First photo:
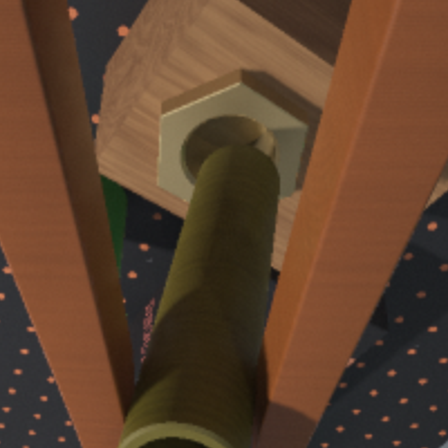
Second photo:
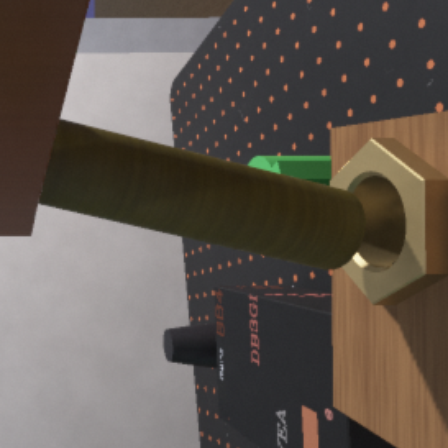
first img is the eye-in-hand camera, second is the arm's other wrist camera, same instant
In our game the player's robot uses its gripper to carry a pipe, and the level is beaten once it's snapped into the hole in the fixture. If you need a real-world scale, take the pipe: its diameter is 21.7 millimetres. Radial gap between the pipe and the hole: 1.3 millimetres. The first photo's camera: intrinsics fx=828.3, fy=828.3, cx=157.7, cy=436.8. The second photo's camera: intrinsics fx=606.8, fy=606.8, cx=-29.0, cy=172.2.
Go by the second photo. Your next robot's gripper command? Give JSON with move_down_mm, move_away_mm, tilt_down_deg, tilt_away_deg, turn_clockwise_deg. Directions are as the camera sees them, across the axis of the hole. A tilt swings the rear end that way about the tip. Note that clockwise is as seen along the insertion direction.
{"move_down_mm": -2.1, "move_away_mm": 0.9, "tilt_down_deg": 12, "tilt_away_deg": 10, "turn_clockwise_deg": 0}
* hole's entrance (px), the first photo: (229, 158)
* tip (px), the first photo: (238, 185)
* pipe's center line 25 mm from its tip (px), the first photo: (229, 229)
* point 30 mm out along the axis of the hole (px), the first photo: (229, 235)
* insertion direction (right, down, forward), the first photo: [0.05, -0.83, 0.56]
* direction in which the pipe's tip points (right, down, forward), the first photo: [0.16, -0.65, 0.74]
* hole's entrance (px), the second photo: (370, 221)
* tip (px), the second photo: (332, 229)
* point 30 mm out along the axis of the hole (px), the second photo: (256, 221)
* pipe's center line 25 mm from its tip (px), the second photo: (246, 208)
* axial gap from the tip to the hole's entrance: 11 mm
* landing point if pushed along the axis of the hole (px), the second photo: (373, 229)
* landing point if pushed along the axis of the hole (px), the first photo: (238, 158)
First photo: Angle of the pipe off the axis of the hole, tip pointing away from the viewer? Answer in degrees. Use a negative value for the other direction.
15
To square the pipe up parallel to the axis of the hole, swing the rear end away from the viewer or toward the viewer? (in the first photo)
away
